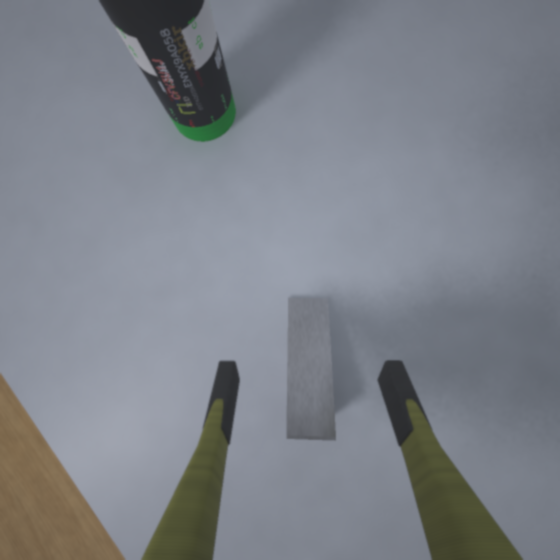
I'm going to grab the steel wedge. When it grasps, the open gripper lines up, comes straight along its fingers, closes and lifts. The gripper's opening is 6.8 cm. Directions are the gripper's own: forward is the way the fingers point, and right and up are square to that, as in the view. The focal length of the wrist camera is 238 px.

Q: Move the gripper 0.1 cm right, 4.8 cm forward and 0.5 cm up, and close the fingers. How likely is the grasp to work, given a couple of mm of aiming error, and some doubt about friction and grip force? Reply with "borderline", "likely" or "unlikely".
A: unlikely

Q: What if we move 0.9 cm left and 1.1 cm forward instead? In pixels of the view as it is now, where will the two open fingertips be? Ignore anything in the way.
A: (224, 351) and (355, 351)

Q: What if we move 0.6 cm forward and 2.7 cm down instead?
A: (246, 386) and (365, 386)

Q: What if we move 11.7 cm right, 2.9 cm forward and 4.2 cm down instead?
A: (425, 366) and (529, 366)

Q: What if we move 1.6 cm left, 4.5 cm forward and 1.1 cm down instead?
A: (227, 317) and (330, 316)

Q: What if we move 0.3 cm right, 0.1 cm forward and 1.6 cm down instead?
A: (247, 384) and (377, 384)

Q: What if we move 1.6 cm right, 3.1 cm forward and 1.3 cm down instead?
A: (275, 336) and (386, 335)

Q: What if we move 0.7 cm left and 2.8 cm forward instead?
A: (233, 326) and (352, 325)

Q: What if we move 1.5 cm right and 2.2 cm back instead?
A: (265, 419) and (434, 420)
